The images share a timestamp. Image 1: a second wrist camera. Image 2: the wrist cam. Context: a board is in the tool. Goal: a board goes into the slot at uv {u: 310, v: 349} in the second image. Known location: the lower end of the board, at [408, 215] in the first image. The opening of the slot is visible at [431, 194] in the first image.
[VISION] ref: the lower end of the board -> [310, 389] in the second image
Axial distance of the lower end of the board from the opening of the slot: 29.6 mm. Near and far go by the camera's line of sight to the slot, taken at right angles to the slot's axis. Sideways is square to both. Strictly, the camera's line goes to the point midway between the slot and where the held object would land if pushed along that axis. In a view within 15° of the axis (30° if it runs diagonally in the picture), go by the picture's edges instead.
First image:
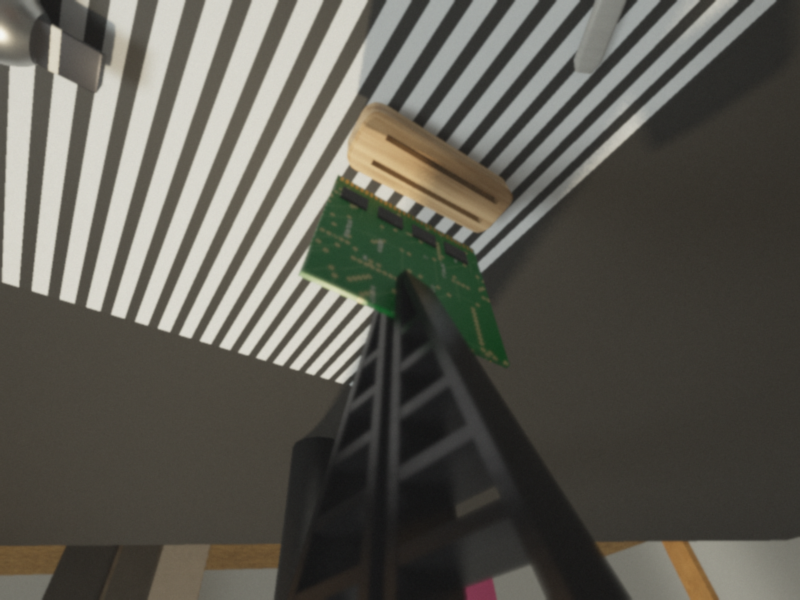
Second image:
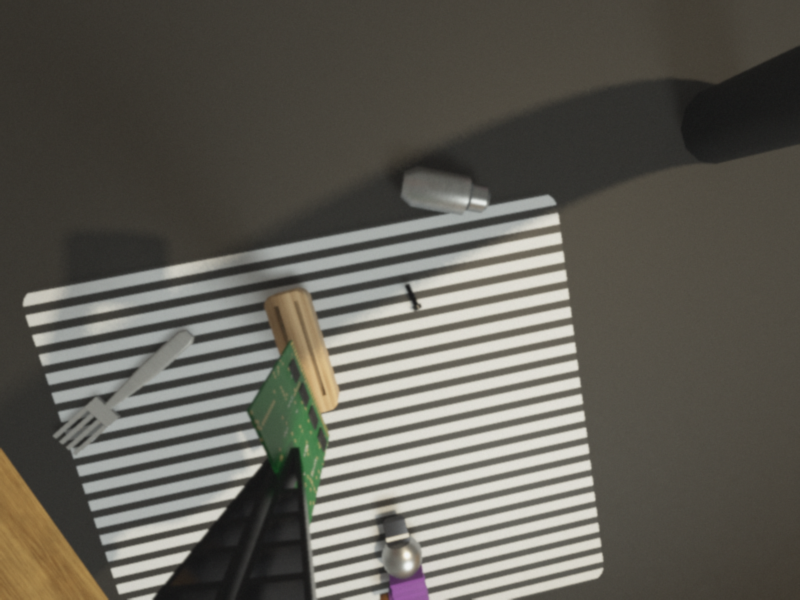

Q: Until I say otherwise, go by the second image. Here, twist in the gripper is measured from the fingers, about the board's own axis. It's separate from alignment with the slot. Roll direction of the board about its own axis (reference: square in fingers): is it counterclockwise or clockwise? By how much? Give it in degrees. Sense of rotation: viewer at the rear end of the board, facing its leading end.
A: counterclockwise, 11°
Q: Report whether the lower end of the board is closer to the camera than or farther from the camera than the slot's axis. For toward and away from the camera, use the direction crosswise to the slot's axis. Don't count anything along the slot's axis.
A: farther
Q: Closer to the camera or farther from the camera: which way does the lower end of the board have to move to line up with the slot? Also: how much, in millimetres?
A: closer, 11 mm
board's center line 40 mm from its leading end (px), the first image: [411, 270]
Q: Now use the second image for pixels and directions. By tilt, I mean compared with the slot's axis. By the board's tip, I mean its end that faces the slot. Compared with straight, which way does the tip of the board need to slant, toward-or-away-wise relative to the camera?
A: Away from the camera
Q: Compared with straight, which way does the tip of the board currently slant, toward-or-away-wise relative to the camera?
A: Toward the camera
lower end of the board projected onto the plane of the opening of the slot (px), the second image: [317, 372]
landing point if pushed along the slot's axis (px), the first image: [402, 178]
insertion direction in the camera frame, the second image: [-0.07, -0.13, 0.99]
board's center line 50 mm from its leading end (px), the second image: [288, 450]
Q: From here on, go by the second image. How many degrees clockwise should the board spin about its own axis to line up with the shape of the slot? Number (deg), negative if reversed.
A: 1
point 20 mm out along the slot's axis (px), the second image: [304, 358]
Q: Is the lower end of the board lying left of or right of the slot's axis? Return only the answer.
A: right
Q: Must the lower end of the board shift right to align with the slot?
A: no
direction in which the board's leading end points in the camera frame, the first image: [0.00, -0.60, 0.80]
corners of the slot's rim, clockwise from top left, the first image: [373, 159], [483, 219], [479, 223], [370, 164]
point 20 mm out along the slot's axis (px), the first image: [437, 218]
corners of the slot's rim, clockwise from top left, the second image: [293, 301], [297, 300], [326, 394], [322, 395]
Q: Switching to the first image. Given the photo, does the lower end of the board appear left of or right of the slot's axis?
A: left
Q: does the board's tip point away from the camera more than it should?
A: yes
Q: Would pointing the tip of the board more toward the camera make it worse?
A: No
